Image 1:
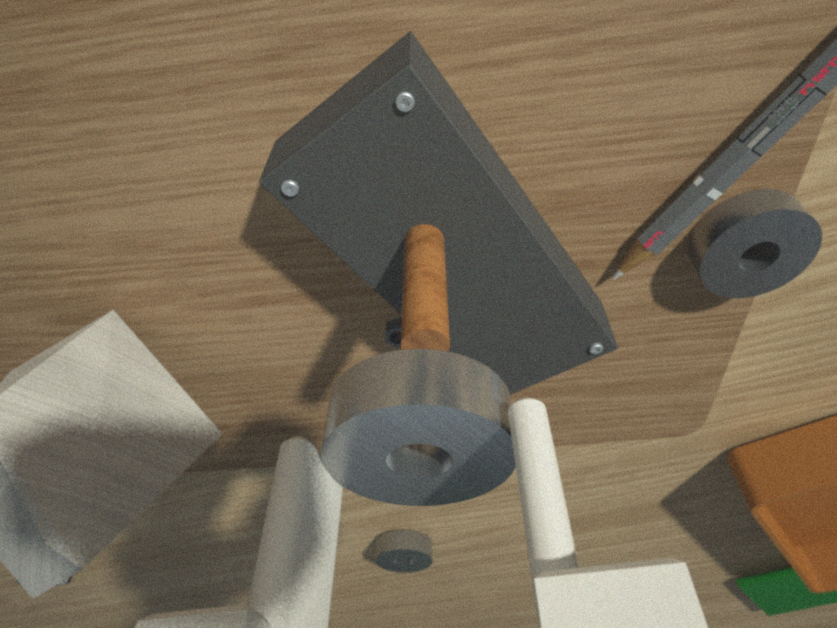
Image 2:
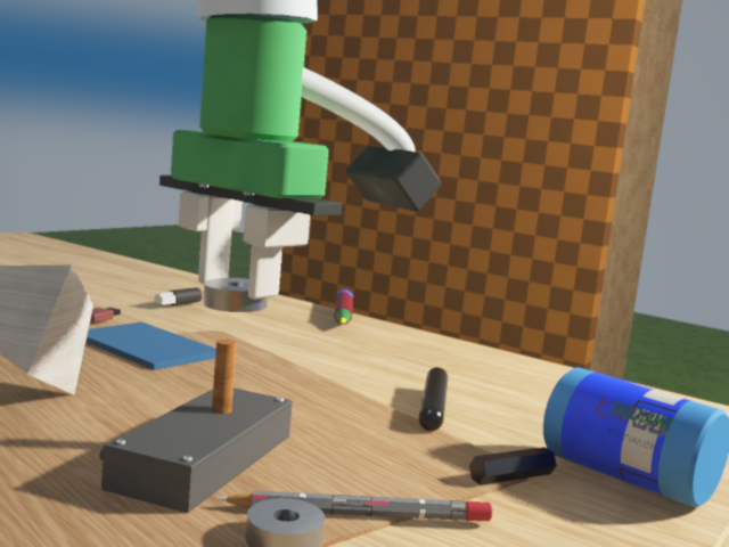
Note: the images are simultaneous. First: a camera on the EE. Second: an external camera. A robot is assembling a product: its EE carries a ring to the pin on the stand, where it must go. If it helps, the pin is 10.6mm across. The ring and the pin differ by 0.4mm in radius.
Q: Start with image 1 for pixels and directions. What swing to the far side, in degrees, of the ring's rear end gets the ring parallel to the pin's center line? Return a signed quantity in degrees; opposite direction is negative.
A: -1.4

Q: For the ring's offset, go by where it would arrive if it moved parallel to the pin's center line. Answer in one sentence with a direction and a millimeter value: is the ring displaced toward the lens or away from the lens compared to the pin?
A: It is displaced 4.3 mm toward the lens.

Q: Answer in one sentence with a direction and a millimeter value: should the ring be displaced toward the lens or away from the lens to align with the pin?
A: It should be displaced 4.3 mm away from the lens.

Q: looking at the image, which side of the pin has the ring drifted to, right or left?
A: left
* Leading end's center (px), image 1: [420, 407]
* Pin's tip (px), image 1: [425, 346]
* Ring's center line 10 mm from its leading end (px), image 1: [419, 455]
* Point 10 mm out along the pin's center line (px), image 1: [425, 382]
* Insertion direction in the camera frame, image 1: [0.00, -0.69, 0.72]
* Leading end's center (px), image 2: [235, 305]
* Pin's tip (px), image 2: [226, 341]
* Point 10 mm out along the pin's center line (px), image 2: [227, 323]
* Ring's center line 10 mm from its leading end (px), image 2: [236, 286]
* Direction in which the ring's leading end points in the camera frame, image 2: [-0.07, 0.98, 0.18]
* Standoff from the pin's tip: 19.2 mm
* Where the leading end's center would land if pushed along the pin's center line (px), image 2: [232, 340]
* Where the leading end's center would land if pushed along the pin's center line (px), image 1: [419, 332]

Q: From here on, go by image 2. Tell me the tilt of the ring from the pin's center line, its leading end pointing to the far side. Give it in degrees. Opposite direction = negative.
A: +0.2
